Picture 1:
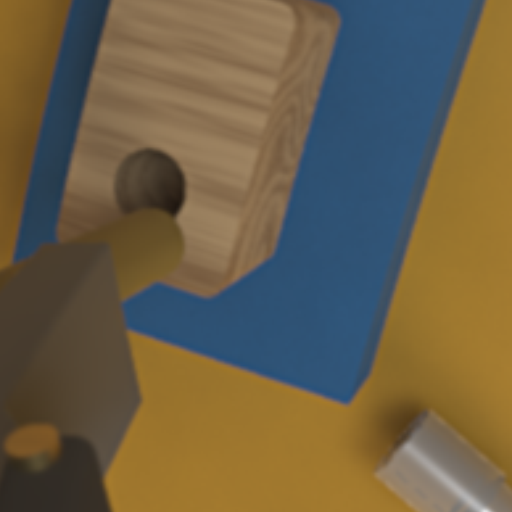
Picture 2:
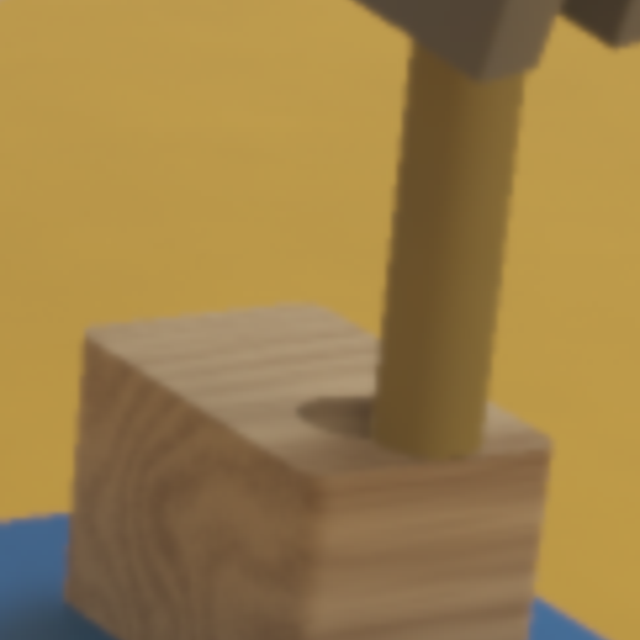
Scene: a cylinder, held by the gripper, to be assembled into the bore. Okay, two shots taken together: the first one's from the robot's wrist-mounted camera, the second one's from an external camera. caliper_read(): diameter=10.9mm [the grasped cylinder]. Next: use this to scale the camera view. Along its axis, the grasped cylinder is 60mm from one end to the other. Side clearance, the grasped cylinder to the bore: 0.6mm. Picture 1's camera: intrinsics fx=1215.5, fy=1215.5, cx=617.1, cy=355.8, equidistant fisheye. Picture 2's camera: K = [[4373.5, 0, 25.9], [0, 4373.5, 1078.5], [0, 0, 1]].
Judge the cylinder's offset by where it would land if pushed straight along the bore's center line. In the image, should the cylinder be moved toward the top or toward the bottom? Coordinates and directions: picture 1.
Top
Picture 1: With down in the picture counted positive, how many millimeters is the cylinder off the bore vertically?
8 mm
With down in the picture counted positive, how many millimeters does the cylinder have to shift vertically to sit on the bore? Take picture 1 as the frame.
-8 mm
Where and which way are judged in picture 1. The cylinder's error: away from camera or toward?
Away from the camera.
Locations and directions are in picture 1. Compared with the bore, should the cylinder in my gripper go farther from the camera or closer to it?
It should go closer to the camera.
